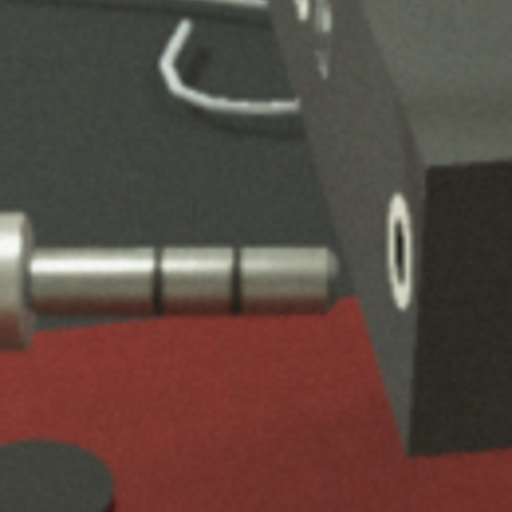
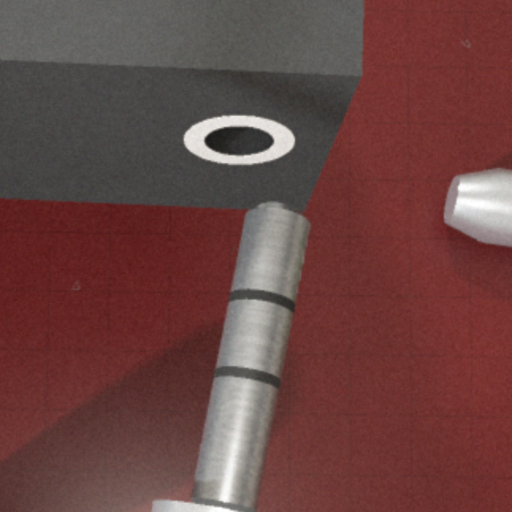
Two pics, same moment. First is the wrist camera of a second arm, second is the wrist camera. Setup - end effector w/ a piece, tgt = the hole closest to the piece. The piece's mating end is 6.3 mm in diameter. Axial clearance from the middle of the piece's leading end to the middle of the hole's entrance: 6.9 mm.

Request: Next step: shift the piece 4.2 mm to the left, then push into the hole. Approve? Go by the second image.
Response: No. Tilt the piece's rear end 8° to the right, pivoting on its leading end. Then make that move, and slide it straight in.
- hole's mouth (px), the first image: x=400, y=252
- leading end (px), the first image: x=336, y=281
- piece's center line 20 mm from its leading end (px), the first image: x=128, y=283
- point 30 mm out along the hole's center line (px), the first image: x=94, y=280
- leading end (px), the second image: x=279, y=211
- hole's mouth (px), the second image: x=239, y=141
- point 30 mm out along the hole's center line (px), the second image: x=227, y=445
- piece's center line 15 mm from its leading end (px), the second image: x=251, y=360
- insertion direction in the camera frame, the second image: [0.05, -0.99, 0.10]
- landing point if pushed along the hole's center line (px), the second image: x=281, y=143
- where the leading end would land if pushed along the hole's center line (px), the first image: x=408, y=275
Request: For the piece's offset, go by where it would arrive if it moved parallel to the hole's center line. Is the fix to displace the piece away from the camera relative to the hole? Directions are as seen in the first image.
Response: Yes
